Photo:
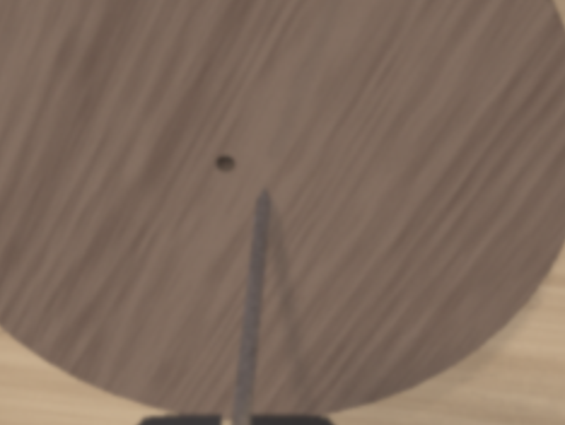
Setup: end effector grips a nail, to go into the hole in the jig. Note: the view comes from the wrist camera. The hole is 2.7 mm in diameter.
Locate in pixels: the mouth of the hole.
(225, 163)

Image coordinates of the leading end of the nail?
(265, 188)

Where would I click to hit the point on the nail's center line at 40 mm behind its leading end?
(244, 393)

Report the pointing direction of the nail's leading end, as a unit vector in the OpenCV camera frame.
[0.06, -0.54, 0.84]

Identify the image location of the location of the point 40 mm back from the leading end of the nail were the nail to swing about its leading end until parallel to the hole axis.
(251, 394)

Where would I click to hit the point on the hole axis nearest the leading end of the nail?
(223, 177)

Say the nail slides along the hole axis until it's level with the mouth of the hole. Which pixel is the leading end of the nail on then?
(266, 175)

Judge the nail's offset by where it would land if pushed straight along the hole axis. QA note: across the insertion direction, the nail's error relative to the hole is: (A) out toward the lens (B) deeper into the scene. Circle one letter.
B

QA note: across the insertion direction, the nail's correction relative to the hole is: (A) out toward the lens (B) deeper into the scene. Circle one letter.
A

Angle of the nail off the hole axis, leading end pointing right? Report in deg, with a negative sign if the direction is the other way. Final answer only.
+1

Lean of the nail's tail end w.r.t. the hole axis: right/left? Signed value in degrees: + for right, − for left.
-1
